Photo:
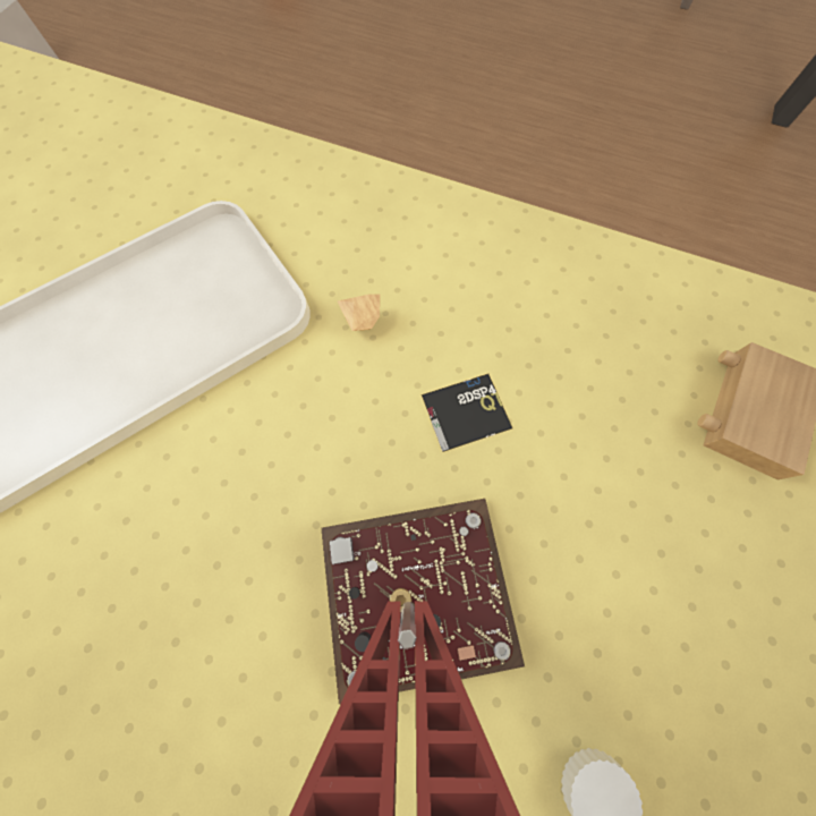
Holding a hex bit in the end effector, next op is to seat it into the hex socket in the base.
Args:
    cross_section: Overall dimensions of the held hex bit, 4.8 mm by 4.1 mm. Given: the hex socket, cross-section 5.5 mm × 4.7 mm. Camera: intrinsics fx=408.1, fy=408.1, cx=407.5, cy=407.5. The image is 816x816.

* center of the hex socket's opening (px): (400, 600)
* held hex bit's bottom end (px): (408, 607)
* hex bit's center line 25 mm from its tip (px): (407, 618)
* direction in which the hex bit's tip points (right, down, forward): [0.01, 0.32, 0.95]
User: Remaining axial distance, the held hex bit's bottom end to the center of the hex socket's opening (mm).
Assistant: Can't tell exactly from nearly end-on: probably 15 to 36 mm. A side view would help.
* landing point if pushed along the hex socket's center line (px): (408, 600)
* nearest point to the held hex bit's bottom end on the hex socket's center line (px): (399, 607)
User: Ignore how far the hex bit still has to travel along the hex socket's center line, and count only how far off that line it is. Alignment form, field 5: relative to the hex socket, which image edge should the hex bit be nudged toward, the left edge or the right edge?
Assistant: Left edge
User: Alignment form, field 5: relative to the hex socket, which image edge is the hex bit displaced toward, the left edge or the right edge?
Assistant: Right edge
